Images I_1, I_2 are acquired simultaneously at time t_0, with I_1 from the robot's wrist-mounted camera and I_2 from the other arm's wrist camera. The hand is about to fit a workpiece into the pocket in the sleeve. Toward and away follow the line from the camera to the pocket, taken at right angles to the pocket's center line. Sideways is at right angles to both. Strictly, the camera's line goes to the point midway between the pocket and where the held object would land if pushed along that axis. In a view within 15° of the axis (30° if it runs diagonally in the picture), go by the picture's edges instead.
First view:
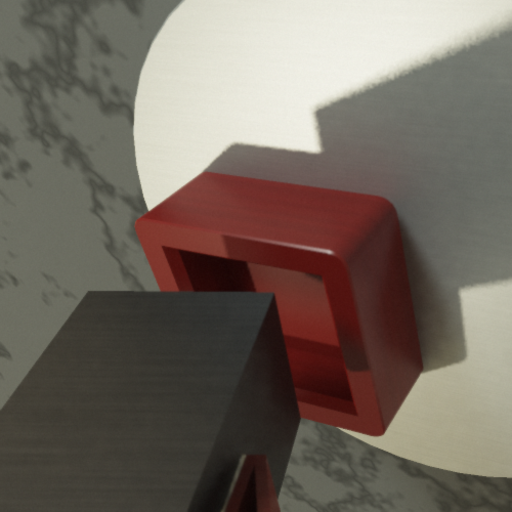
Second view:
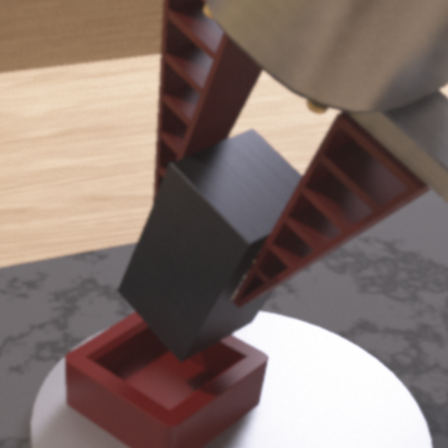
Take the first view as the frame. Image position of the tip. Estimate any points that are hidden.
(202, 357)
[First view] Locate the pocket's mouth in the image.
(262, 333)
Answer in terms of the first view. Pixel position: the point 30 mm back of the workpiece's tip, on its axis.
(140, 489)
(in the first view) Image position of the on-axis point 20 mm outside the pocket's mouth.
(203, 399)
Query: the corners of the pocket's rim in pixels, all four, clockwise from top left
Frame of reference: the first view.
(171, 254), (316, 282), (349, 408), (218, 375)
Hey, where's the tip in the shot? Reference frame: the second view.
(184, 307)
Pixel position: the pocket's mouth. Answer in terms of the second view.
(165, 356)
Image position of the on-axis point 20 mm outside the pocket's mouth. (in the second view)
(170, 309)
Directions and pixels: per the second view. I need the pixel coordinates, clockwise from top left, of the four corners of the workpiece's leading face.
(116, 291), (188, 256), (252, 323), (180, 363)
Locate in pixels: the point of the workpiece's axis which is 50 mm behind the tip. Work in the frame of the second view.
(244, 196)
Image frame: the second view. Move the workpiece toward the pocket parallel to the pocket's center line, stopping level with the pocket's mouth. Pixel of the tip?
(180, 346)
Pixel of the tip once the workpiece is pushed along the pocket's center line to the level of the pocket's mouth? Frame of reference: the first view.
(253, 305)
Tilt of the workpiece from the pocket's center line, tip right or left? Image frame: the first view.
Left
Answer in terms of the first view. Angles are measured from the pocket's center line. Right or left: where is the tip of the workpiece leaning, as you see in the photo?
left
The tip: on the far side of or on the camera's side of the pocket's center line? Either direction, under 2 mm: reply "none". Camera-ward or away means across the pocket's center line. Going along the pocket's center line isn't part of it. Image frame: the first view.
Camera's side
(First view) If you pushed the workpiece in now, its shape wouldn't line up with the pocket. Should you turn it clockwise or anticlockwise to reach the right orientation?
Turn it anticlockwise.
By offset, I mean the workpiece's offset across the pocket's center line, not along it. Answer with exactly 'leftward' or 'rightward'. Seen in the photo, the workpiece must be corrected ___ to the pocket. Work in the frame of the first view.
rightward
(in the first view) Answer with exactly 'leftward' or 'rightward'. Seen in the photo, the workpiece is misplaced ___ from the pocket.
leftward
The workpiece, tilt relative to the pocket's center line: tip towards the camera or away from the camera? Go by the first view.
Away
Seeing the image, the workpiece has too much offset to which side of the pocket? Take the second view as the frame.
The right
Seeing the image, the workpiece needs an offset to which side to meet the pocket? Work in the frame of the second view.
The left
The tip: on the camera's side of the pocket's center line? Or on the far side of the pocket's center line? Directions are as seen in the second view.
Far side
